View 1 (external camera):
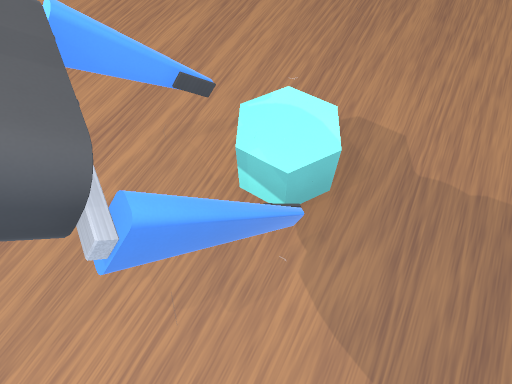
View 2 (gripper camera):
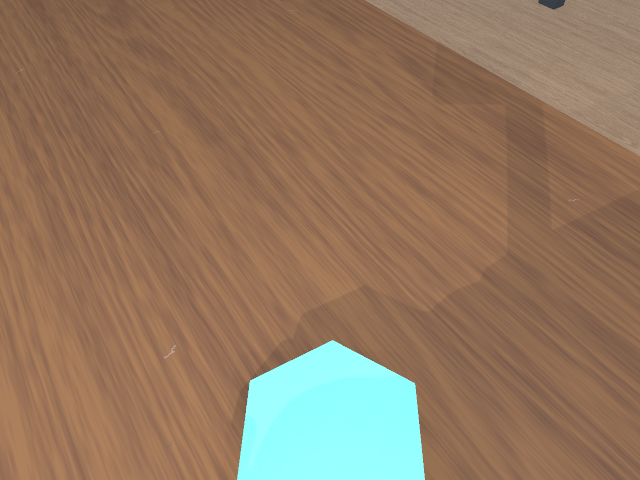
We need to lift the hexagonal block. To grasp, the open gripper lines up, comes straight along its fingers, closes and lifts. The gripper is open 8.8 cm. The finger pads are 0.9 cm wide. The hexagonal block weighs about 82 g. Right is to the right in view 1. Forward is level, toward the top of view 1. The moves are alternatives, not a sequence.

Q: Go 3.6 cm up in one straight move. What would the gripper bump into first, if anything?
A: Nothing

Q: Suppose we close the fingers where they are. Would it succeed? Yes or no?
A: No

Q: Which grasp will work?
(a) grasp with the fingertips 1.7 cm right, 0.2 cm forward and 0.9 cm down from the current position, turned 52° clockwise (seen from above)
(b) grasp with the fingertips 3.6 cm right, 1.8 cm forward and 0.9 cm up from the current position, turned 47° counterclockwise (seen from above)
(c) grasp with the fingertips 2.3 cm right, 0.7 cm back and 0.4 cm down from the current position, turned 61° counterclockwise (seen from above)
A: (a)
